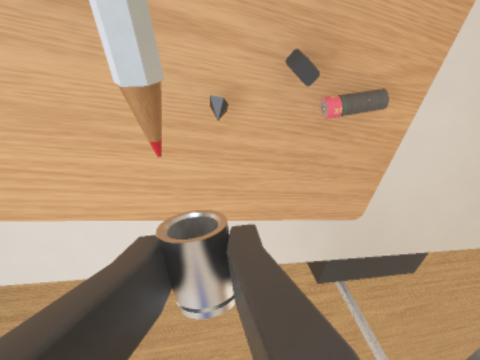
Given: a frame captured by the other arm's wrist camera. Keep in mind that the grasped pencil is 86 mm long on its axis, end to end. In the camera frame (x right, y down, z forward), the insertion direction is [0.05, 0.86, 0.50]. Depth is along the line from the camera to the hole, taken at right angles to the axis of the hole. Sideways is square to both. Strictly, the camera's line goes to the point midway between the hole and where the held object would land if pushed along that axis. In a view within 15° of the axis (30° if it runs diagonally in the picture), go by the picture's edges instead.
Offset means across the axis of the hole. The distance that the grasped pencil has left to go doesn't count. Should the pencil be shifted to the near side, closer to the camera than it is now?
No
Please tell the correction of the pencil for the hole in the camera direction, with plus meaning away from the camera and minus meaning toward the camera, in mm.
+16.6 mm
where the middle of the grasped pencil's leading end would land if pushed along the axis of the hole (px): (184, 253)
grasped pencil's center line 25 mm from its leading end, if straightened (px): (129, 38)
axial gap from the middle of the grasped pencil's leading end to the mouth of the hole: 28.0 mm
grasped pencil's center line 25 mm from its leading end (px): (128, 39)
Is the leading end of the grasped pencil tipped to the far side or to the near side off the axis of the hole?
far side
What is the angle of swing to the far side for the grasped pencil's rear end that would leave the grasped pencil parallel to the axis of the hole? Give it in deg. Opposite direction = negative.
8
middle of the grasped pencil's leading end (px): (159, 156)
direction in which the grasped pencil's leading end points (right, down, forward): [0.01, 0.80, 0.60]
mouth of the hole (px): (192, 225)
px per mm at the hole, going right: 3.2
